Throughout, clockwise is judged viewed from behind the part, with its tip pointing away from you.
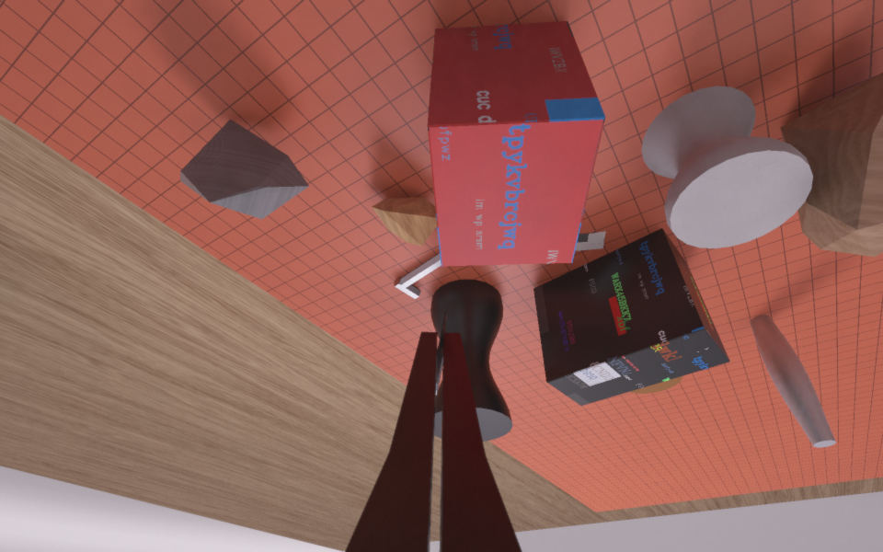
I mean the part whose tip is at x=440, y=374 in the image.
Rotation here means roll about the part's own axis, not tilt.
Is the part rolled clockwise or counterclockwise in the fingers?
clockwise
